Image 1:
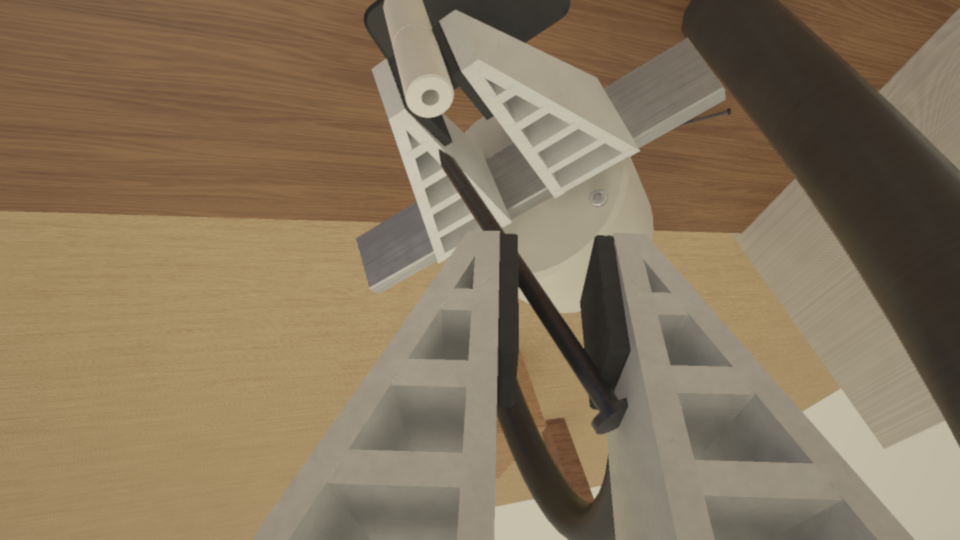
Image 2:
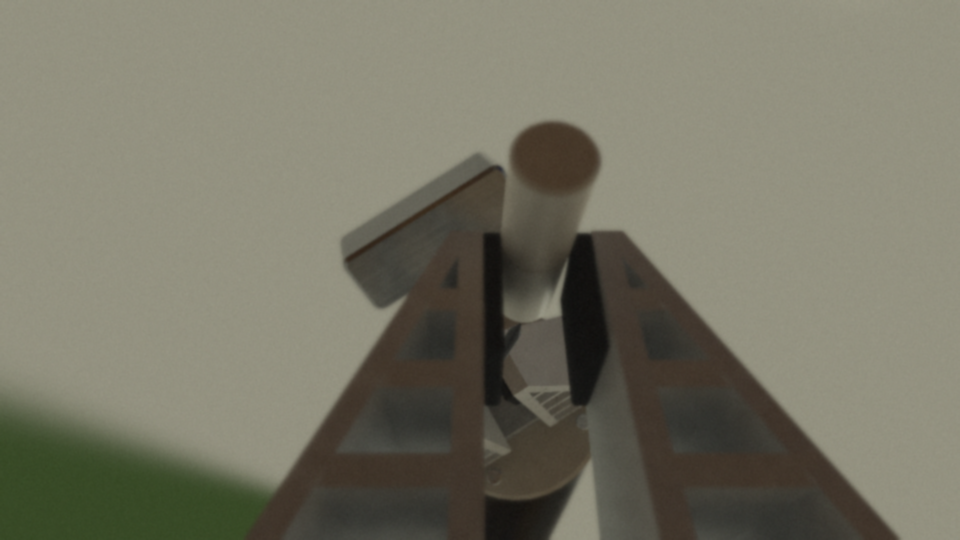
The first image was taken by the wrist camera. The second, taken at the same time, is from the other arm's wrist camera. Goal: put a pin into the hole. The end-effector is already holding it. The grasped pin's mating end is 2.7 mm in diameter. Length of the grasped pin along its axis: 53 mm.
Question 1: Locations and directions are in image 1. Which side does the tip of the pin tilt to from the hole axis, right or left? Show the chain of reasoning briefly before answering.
Tip at (439, 149)
50 mm back along its center line: (601, 394)
If it were straight, that would be at (517, 424)
The difference has a component of 89.7 px right
At about 8.73 px/mm, that's 89.7 / 8.73 = 10.3 mm
Its back end leans asin(10.3 / 50) = 12° that way, so its tip points left
Answer: left
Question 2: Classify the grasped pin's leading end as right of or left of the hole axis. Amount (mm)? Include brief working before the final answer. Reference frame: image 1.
Tip at (439, 149), hole at (430, 97)
Gap along the axis ≈ 16.0 mm
Pushed straight in, it lands at (424, 97)
Its miss has a component of 5.7 px left
Scale that way ≈ 5.3 px/mm
Offset = 5.7 / 5.3 = 1.1 mm
Answer: 1.1 mm left
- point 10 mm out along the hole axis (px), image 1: (439, 129)
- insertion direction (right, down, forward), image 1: [-0.22, -0.76, 0.61]
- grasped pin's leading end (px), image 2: (520, 324)
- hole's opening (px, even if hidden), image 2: (523, 296)
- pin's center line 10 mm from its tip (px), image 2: (507, 343)
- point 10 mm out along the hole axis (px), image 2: (518, 317)
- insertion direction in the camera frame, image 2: [0.01, -0.42, -0.91]
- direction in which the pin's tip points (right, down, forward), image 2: [0.20, -0.49, -0.85]
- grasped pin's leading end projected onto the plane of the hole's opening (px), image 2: (528, 291)
